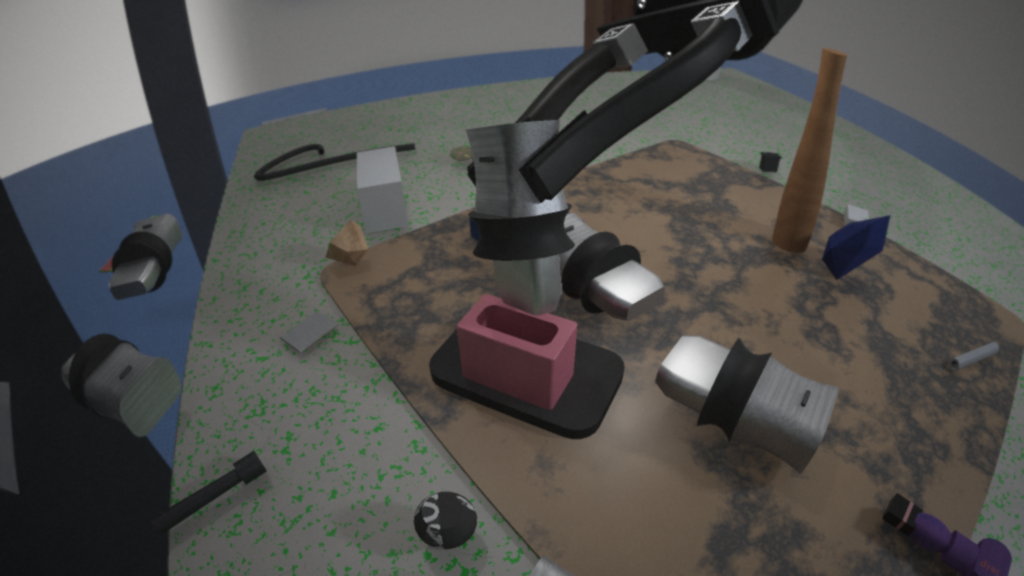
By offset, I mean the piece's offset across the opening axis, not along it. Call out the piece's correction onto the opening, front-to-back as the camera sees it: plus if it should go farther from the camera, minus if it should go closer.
-5 mm

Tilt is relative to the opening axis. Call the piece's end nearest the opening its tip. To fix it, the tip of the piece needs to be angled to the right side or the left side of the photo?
It needs to be angled to the left side.

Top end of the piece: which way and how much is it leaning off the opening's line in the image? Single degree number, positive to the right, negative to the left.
-5°

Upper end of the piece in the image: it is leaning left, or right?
left

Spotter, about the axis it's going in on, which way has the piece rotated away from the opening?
Clockwise

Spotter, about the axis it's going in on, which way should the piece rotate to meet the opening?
Counterclockwise

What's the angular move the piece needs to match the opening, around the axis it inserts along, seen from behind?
28 degrees counterclockwise

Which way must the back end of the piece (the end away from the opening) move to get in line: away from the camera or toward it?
Toward it

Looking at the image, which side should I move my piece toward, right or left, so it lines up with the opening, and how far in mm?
Left, 5 mm

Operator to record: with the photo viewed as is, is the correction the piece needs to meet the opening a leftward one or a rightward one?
Leftward

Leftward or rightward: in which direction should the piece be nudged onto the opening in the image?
Leftward
